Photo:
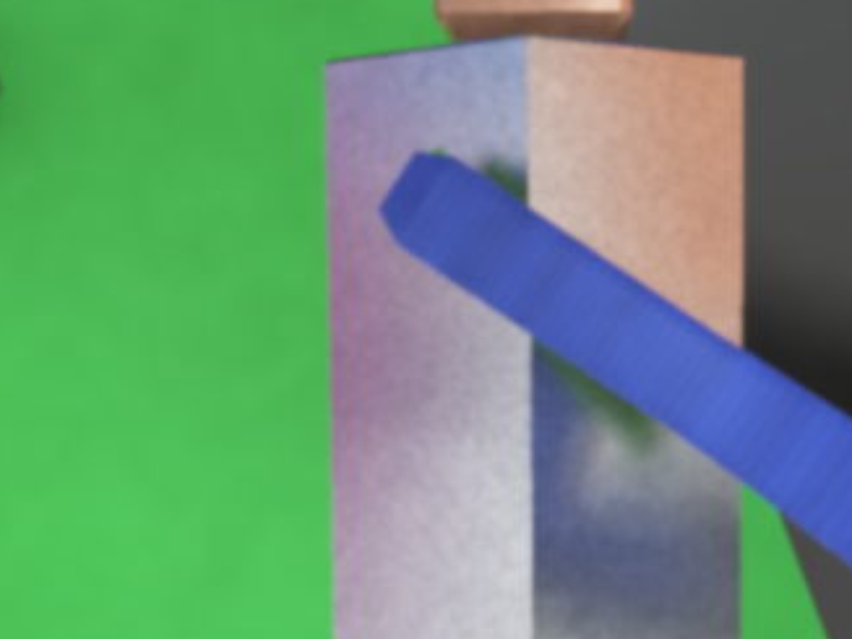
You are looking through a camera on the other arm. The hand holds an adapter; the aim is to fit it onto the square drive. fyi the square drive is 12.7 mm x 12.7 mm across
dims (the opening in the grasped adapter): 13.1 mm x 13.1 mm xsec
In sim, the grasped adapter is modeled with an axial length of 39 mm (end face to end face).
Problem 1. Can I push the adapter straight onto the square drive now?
Yes. It's lined up and straight, so slide it straight on.

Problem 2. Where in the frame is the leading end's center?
(535, 76)

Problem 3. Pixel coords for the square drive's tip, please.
(535, 52)

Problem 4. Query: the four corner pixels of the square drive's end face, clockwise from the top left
(451, 38), (616, 36), (609, 65), (466, 67)

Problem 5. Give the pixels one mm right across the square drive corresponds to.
14.5

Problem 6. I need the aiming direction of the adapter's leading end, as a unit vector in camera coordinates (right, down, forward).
[-0.01, -1.00, -0.05]

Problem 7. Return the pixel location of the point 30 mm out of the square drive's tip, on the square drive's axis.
(538, 484)

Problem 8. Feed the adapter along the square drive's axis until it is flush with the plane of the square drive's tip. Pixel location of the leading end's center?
(535, 52)

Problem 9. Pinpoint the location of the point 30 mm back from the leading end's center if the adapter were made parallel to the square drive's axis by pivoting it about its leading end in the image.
(538, 507)
